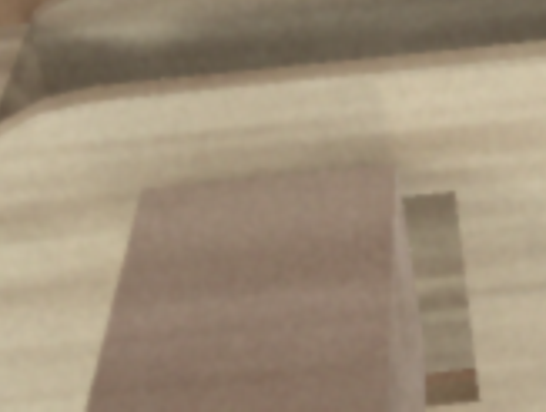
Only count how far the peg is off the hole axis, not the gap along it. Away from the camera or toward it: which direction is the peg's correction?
Away from the camera.

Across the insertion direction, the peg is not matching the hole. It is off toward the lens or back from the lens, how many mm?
Toward the lens, 4.9 mm.

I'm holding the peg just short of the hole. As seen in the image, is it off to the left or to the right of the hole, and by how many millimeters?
To the left, 3.9 mm

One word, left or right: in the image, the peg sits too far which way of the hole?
left

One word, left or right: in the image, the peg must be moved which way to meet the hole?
right
